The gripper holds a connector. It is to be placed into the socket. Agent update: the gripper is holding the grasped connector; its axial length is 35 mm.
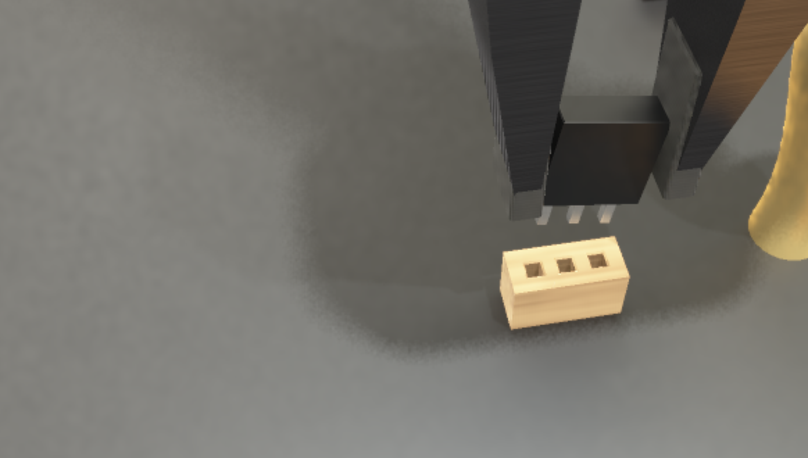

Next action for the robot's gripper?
Swing the connector's top 7 degrees to the left and 7 degrees toward the viewer, pivoting on its lower end. Move the connector 5.5 mm toward the viewer. Then slide it straight in.
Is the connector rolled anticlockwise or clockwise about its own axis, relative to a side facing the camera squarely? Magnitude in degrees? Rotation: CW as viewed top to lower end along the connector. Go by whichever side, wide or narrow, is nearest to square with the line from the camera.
anticlockwise, 30 degrees
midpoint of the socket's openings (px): (566, 264)
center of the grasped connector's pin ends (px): (572, 219)
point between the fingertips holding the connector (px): (592, 179)
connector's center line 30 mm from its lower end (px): (605, 127)
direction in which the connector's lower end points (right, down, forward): [-0.16, 0.72, 0.68]
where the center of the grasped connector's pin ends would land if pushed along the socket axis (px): (567, 246)
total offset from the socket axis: 5.5 mm
